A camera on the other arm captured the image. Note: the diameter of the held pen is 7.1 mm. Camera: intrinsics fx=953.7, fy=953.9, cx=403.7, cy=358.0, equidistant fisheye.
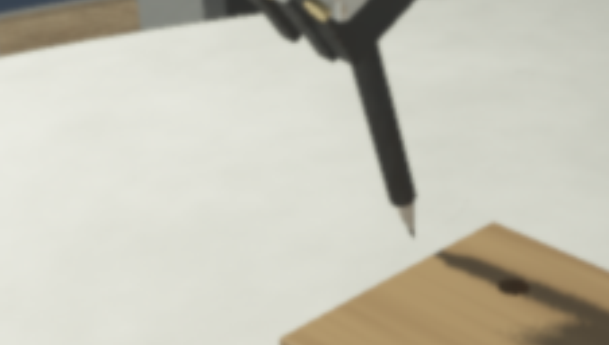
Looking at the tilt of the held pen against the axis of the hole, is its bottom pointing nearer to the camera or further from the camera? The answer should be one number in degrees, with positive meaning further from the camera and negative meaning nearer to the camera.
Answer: 18

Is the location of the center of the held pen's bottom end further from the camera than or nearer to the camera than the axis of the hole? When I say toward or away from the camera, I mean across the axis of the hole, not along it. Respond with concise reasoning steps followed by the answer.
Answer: Bottom at (413, 237), hole at (513, 286)
Gap along the axis ≈ 2.2 mm
Pushed straight in, it lands at (413, 244)
Its miss has a component of 39.3 px further from the camera
Scale that way ≈ 2.08 px/mm
Offset = 39.3 / 2.08 = 18.9 mm
=> Further

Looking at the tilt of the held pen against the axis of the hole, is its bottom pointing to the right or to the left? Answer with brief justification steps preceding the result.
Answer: Bottom at (413, 237)
50 mm back along its center line: (371, 81)
If it were straight, that would be at (412, 47)
The difference has a component of 35.6 px to the left
At about 4.5 px/mm, that's 35.6 / 4.5 = 7.9 mm
Its rear end leans asin(7.9 / 50) = 9° that way, so its bottom points to the right
=> Right
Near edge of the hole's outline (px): (513, 295)
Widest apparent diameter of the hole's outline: 33 px
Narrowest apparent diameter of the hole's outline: 17 px
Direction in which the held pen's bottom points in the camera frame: [0.19, 0.58, 0.79]
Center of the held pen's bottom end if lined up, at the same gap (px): (513, 279)
